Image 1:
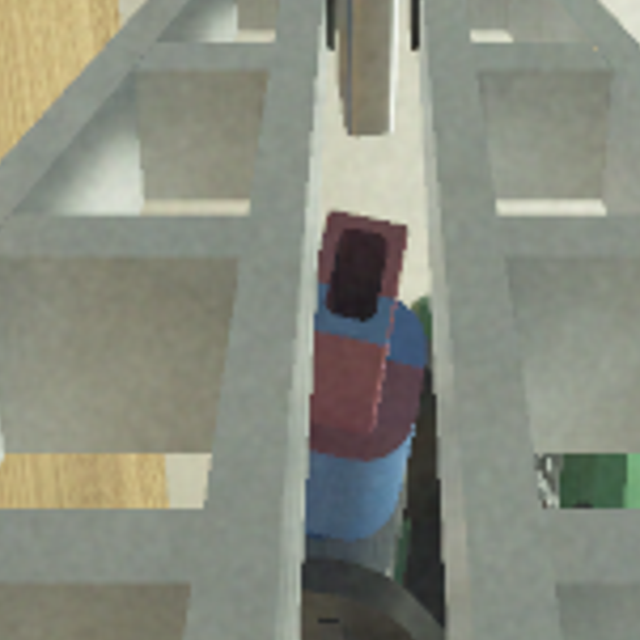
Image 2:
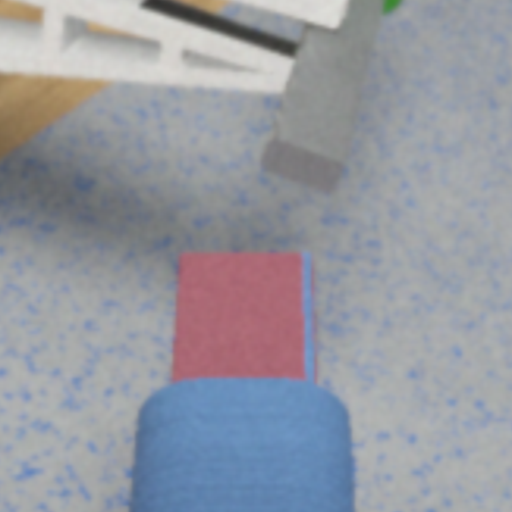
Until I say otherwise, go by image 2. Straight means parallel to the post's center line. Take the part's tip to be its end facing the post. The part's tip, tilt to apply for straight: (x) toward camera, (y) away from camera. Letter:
y
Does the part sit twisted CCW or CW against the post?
It sits twisted 17.8° CCW.
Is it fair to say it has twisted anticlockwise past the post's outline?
Yes
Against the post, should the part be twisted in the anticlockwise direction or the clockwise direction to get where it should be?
clockwise
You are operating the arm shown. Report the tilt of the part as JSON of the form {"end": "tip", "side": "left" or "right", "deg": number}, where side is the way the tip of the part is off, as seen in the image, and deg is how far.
{"end": "tip", "side": "left", "deg": 11.1}
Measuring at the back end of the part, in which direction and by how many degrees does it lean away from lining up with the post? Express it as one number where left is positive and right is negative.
-11.1°
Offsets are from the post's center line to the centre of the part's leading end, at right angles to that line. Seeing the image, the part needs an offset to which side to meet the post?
The right
